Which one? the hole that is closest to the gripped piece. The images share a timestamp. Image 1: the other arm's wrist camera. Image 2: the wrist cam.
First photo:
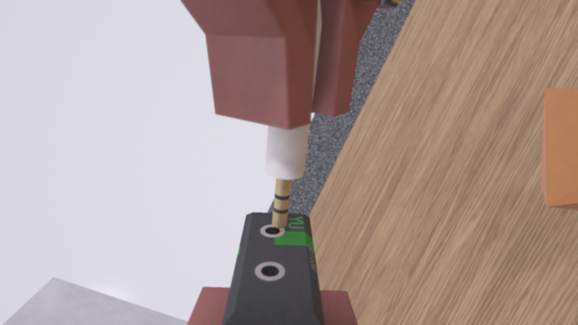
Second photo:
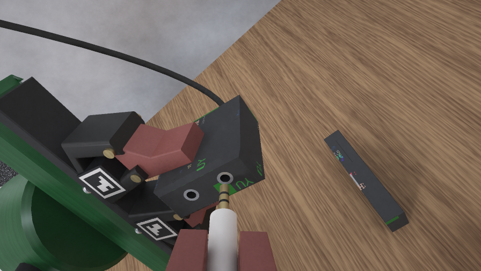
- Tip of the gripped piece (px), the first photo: [279, 225]
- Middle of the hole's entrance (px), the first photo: [272, 230]
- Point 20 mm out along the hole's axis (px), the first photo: [275, 152]
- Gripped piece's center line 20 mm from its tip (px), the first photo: [286, 146]
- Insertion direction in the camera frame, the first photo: [-0.04, 0.94, 0.34]
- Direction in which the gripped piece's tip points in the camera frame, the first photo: [-0.09, 0.93, 0.35]
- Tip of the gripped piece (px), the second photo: [224, 186]
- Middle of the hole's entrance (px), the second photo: [225, 178]
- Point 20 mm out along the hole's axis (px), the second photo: [222, 221]
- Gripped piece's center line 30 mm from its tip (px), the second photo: [222, 263]
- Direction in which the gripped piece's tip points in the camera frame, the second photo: [-0.02, -0.59, 0.81]
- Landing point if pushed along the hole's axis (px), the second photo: [224, 182]
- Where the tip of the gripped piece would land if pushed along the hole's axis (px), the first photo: [278, 233]
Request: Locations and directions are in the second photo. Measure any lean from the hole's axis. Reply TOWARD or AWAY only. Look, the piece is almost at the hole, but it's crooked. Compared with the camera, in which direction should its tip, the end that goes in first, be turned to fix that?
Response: AWAY
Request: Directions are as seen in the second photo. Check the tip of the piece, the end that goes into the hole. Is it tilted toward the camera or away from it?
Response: Toward the camera
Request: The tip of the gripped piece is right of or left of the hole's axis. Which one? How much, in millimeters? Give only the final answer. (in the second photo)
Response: Left, 0.1 mm
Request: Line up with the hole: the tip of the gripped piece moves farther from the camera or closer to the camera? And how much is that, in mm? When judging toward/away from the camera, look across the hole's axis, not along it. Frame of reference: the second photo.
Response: Closer, 2.0 mm
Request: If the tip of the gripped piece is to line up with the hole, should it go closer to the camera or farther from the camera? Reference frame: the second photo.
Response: Closer
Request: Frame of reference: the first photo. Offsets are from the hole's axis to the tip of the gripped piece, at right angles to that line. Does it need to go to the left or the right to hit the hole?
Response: left
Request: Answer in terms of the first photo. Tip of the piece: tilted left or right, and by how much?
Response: Left by 3°
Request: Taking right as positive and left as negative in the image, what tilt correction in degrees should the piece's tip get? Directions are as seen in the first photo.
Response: 3°
